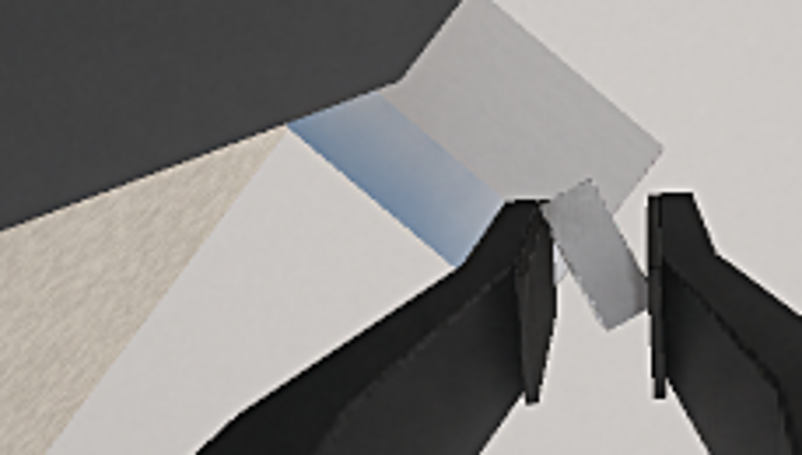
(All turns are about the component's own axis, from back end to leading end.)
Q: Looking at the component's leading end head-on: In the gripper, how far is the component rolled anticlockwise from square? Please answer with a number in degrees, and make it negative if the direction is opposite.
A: -26
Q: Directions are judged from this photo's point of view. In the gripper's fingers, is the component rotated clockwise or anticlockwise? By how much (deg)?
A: anticlockwise, 26 degrees
